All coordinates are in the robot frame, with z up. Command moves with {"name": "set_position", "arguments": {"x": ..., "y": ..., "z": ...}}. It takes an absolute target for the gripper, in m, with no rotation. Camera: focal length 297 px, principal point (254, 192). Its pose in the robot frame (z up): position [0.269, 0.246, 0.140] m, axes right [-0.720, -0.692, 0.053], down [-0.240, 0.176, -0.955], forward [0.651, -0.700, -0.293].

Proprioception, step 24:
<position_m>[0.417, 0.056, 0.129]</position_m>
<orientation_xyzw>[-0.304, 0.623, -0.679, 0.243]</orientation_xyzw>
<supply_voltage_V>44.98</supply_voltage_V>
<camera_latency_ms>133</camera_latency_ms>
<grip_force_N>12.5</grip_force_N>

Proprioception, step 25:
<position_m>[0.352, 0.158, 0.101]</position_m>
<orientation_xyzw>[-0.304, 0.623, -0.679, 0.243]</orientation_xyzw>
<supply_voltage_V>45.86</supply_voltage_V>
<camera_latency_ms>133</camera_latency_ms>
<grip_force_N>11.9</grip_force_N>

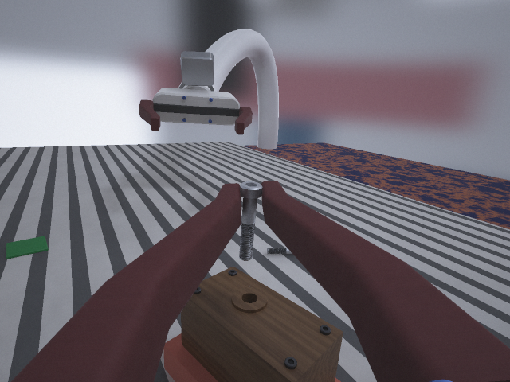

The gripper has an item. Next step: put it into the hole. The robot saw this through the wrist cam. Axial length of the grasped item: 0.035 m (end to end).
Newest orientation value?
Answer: [-0.304, 0.623, -0.679, 0.243]
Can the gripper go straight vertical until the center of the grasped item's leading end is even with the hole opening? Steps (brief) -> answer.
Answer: Now at [0.352, 0.158, 0.101]
Move by [0.000, 0.000, -0.022]
x: 0.352 + 0.000 = 0.352
y: 0.158 + 0.000 = 0.158
z: 0.101 - 0.022 = 0.079
Answer: {"name": "set_position", "arguments": {"x": 0.352, "y": 0.158, "z": 0.079}}
